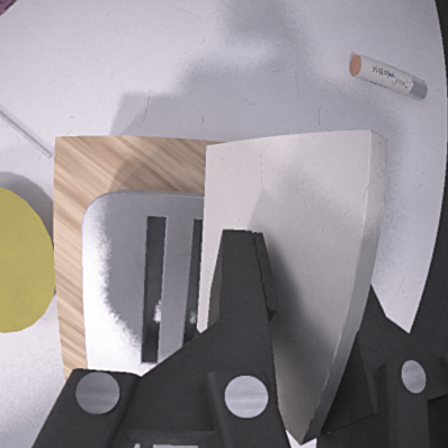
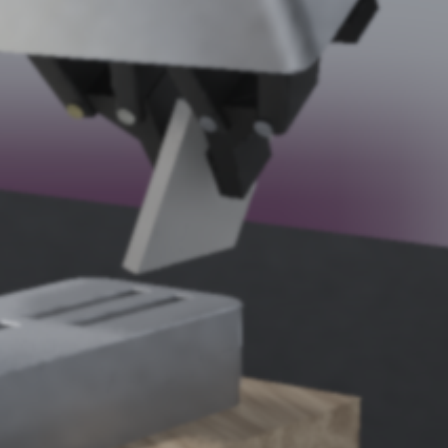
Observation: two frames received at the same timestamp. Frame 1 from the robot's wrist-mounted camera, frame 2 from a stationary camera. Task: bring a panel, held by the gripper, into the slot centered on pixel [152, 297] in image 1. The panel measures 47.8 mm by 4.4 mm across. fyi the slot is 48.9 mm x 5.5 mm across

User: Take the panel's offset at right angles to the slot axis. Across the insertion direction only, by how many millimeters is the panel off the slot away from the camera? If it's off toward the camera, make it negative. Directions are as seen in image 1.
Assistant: -18 mm
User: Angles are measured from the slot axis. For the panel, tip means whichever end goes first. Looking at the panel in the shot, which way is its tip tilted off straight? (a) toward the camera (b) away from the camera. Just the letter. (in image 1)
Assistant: a
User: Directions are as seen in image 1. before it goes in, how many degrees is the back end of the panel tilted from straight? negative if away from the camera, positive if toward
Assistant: -2°
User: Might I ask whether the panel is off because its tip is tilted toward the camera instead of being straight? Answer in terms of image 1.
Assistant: Yes
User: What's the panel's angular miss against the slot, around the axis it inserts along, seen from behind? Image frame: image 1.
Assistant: 2 degrees counterclockwise
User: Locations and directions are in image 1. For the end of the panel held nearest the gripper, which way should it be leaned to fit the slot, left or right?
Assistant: left
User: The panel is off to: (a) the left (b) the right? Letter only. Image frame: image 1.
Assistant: b
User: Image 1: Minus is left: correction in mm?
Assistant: -16 mm
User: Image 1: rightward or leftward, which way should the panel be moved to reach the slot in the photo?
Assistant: leftward
